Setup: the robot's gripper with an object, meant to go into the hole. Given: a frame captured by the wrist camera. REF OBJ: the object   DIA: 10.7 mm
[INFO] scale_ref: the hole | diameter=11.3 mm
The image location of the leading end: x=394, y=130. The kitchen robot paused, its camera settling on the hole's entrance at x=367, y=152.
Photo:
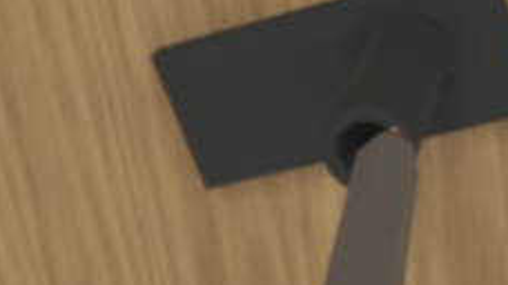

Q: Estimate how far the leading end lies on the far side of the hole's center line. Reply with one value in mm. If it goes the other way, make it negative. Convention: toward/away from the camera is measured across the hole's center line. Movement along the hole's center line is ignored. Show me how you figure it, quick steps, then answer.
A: Leading end at x=394, y=130, hole at x=367, y=152
Gap along the axis ≈ 1.1 mm
Pushed straight in, it lands at x=395, y=127
Its miss has a component of 32.6 px towards the camera
Scale that way ≈ 5.03 px/mm
Offset = 32.6 / 5.03 = 6.5 mm
Final answer: -6.5
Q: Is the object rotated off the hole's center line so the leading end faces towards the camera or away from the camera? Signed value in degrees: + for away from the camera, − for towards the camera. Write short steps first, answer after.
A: If it were straight, the object would be seen about 25° from end-on
It's seen about 23° from end-on
Its rear end leans 25 - 23 = 2° towards the camera, so its leading end points away from the camera
Final answer: 2
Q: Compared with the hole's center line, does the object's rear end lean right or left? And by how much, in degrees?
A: 4° right
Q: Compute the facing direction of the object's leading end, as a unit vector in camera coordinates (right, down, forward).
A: [0.11, -0.38, 0.92]
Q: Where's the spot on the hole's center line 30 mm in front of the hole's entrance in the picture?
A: x=335, y=232
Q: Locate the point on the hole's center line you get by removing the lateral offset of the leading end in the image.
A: x=366, y=154
